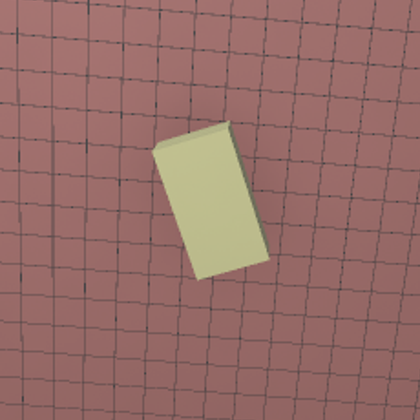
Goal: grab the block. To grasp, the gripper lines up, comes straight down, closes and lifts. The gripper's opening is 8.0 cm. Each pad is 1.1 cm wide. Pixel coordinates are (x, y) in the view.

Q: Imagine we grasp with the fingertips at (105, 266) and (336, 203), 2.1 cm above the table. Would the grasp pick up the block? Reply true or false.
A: false
